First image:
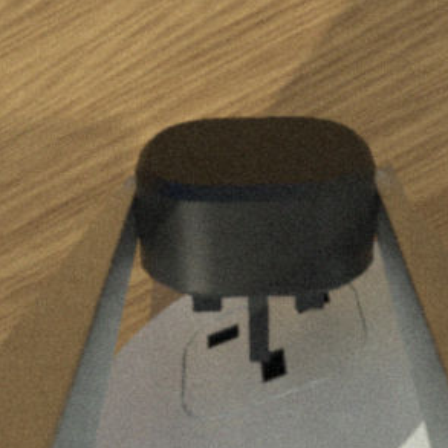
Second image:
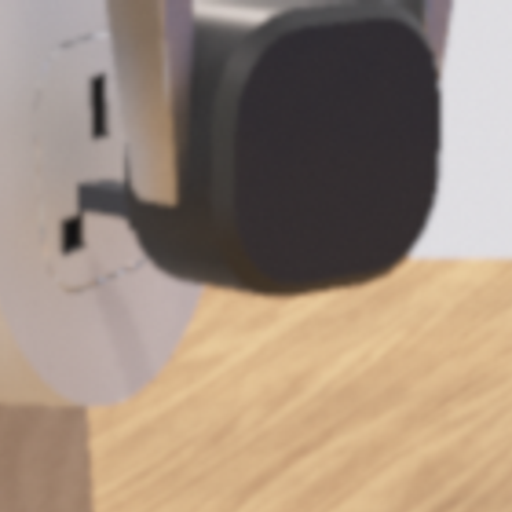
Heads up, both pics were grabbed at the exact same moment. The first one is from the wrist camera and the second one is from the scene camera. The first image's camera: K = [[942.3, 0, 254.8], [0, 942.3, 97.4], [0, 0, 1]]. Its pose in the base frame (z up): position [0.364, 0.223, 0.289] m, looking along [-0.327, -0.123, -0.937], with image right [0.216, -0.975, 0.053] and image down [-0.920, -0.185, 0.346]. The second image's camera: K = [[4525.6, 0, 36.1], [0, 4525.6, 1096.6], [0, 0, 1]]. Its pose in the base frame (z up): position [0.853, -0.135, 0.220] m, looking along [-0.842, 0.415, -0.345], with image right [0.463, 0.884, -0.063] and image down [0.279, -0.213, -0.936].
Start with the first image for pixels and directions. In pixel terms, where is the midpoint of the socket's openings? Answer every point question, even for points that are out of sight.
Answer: (270, 343)

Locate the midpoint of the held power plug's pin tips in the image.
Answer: (258, 331)

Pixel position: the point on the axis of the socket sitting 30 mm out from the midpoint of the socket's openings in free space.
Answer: (215, 231)

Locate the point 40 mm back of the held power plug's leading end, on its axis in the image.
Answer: (255, 152)

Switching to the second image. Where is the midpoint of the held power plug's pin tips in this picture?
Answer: (145, 121)

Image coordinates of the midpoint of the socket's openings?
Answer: (101, 157)

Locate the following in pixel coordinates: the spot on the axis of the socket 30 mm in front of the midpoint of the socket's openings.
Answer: (284, 160)

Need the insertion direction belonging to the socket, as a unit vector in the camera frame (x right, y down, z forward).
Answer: [-0.89, -0.11, 0.45]

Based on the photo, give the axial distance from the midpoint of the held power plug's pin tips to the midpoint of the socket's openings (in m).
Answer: 0.0075 m

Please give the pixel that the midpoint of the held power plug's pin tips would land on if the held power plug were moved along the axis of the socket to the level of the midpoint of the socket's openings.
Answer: (99, 121)

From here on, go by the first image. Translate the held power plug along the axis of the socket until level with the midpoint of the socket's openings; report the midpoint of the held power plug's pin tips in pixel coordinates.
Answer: (272, 358)

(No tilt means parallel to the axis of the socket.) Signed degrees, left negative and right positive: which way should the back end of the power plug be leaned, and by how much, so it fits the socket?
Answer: -21°

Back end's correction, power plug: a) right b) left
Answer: b

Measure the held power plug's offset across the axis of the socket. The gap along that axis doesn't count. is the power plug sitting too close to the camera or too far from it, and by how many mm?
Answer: too close to the camera, 5.3 mm

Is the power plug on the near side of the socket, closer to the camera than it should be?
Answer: Yes

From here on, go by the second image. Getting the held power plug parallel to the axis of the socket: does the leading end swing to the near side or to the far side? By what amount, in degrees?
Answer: near side, 21 degrees
